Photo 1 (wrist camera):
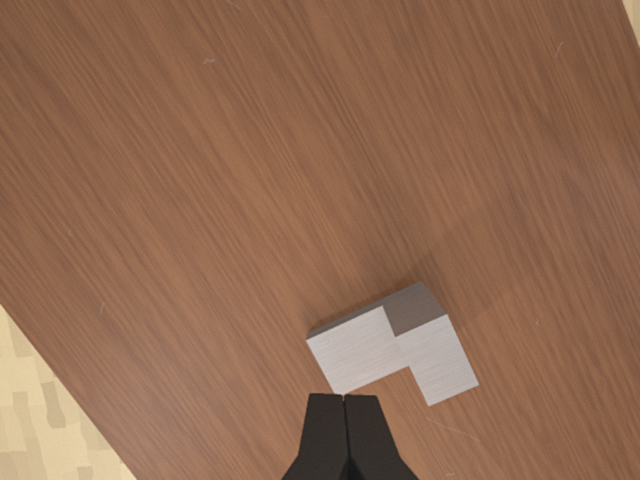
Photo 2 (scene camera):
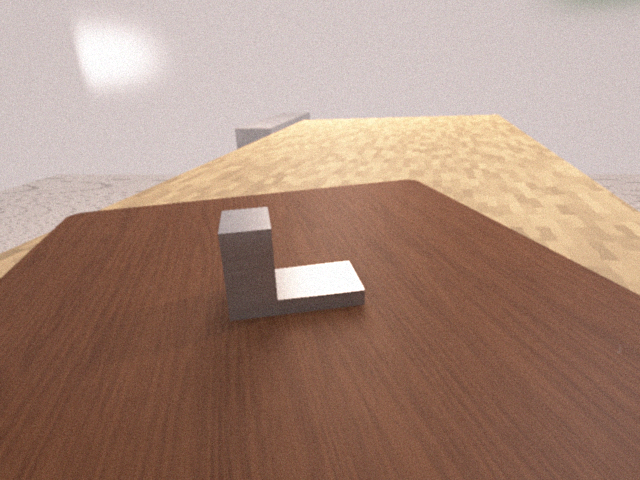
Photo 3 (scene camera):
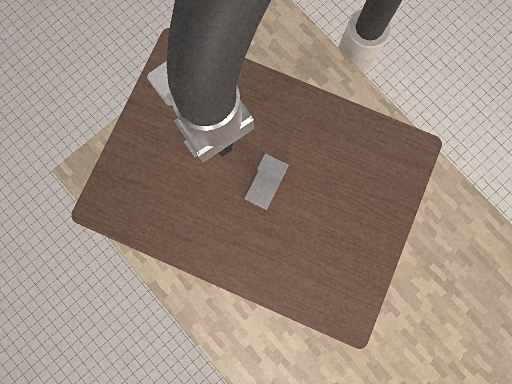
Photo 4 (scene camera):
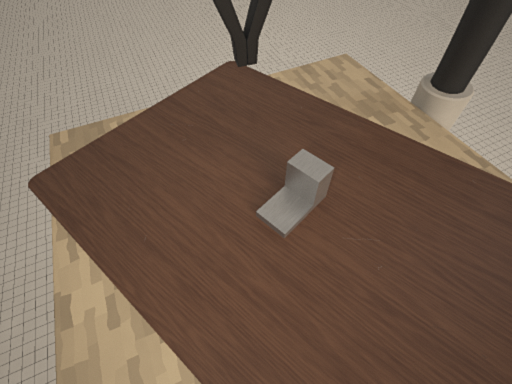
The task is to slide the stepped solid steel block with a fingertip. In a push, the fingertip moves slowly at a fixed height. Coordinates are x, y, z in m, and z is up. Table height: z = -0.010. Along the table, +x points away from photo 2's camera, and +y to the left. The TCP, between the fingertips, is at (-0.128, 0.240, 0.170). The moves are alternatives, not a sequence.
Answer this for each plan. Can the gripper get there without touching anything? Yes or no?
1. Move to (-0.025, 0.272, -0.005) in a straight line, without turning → No
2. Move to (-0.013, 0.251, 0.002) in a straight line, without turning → Yes
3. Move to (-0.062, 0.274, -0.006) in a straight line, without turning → No
